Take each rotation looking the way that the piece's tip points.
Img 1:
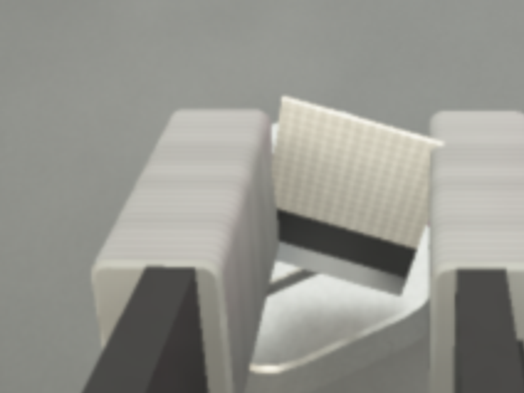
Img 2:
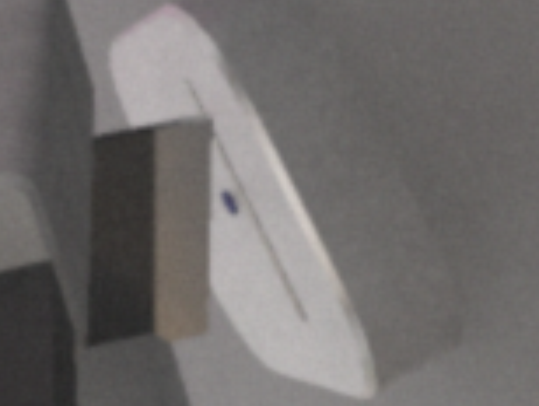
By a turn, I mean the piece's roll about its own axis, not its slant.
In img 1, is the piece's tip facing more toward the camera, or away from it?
away
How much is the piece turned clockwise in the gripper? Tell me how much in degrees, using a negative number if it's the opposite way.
11
